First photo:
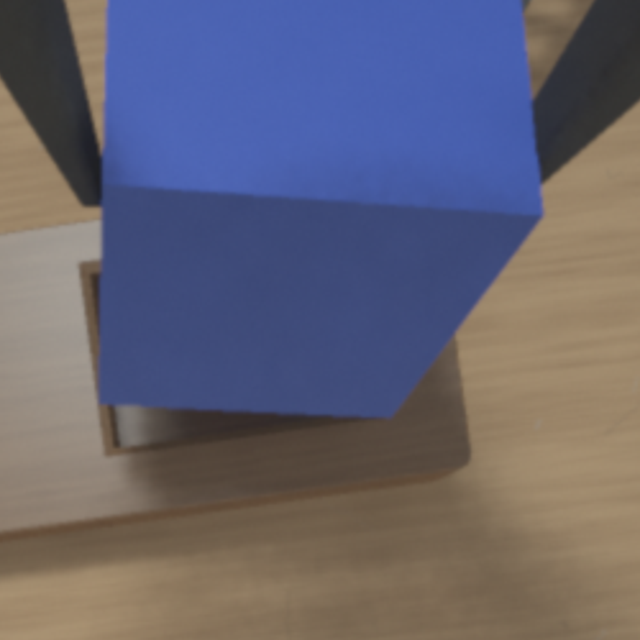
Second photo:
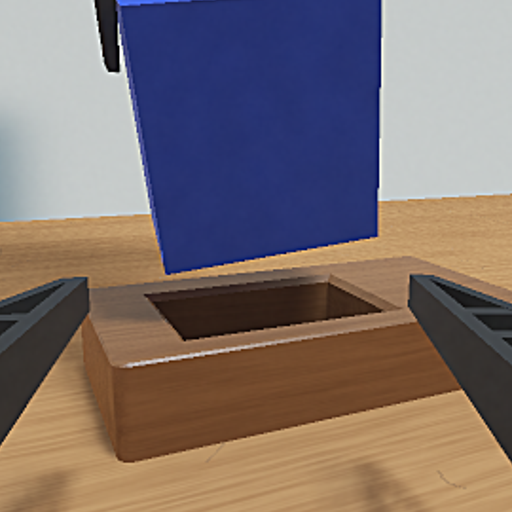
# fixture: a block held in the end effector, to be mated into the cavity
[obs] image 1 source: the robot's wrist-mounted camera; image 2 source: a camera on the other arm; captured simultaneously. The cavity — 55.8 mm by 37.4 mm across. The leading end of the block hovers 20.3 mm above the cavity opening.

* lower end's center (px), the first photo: (245, 324)
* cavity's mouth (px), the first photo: (232, 339)
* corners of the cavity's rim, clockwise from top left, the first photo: (88, 270), (353, 231), (377, 409), (112, 446)
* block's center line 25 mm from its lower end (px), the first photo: (271, 242)
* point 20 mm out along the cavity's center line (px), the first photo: (234, 310)
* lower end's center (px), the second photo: (259, 226)
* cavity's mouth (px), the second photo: (269, 301)
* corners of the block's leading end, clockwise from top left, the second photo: (151, 217), (331, 189), (377, 237), (165, 275)
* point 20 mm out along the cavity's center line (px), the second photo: (268, 229)
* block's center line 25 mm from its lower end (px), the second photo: (251, 136)
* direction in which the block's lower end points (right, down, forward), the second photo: [0.04, 0.87, 0.48]
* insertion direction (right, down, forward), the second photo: [-0.01, 0.97, 0.23]
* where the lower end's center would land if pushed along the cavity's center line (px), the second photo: (259, 299)
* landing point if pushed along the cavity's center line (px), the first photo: (242, 352)

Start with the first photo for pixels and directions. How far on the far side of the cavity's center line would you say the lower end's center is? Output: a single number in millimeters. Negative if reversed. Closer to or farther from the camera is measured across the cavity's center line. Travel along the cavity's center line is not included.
-3

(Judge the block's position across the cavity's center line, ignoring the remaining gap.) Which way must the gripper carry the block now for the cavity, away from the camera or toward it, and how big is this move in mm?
Away from the camera, 3 mm.

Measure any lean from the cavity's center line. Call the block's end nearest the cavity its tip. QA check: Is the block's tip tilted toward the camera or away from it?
The tip is tilted 15° toward the camera.

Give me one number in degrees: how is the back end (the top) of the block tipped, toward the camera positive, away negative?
-15°

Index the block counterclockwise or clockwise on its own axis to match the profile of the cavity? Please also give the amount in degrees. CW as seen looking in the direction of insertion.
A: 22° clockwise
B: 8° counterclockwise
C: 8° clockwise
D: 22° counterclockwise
B

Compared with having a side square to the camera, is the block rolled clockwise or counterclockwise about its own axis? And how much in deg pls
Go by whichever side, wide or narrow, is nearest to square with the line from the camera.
17° counterclockwise

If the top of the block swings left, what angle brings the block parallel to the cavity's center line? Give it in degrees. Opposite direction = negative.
6

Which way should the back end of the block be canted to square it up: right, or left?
It should be canted left.

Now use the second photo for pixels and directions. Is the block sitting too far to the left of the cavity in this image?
Yes
